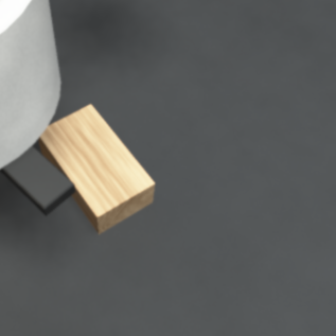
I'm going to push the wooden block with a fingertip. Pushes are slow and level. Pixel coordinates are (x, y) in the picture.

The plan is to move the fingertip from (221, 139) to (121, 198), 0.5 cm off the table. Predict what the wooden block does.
It slides, and turns clockwise by about 35° (seen from above).
